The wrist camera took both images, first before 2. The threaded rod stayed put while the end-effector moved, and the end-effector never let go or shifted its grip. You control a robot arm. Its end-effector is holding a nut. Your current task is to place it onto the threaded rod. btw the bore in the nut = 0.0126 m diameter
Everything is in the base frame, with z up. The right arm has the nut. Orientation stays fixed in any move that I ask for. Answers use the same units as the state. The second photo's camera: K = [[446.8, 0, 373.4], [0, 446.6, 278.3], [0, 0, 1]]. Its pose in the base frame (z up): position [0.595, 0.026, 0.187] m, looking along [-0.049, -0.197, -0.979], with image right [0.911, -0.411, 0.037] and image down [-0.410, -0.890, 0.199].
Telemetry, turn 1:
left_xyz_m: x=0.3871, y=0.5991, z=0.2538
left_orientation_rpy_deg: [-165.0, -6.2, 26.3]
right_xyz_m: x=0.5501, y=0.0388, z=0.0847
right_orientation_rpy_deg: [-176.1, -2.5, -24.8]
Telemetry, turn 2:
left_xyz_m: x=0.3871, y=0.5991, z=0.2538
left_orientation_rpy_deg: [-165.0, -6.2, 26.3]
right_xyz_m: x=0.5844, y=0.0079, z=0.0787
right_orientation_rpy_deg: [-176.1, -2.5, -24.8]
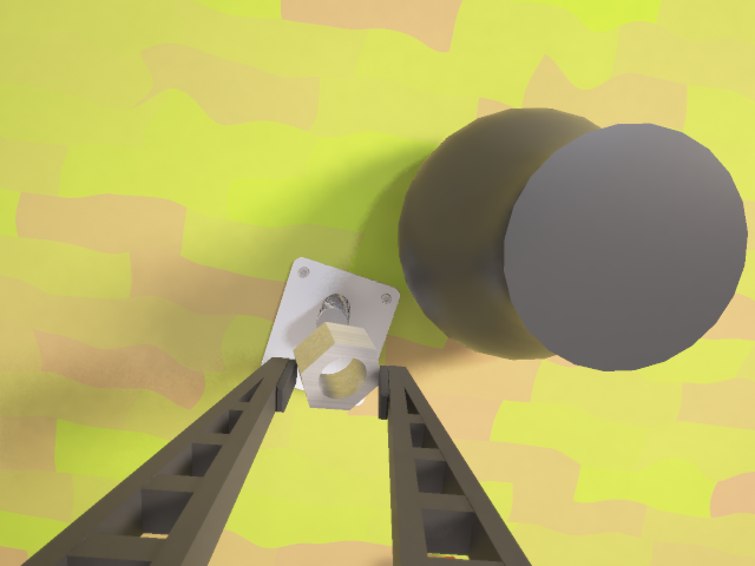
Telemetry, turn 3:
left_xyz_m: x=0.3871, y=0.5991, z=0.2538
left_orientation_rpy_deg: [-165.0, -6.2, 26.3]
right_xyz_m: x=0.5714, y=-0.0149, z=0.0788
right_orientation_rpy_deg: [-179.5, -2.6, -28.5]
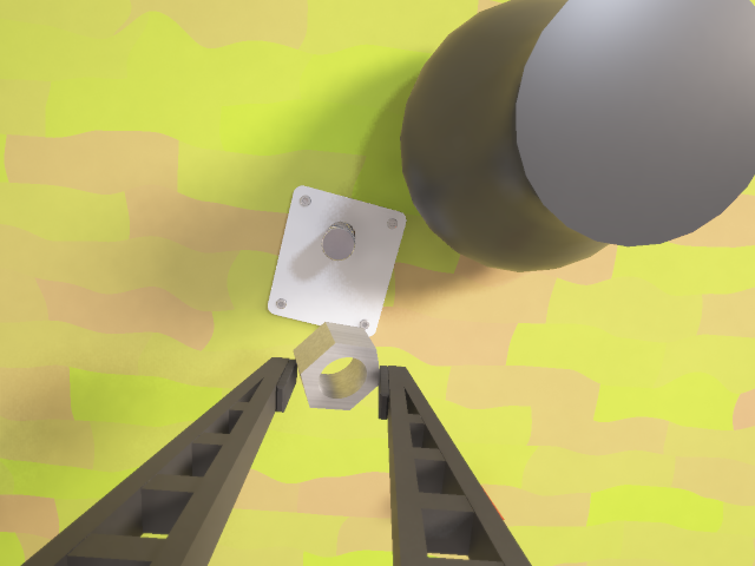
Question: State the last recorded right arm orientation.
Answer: [-179.5, -2.6, -28.5]
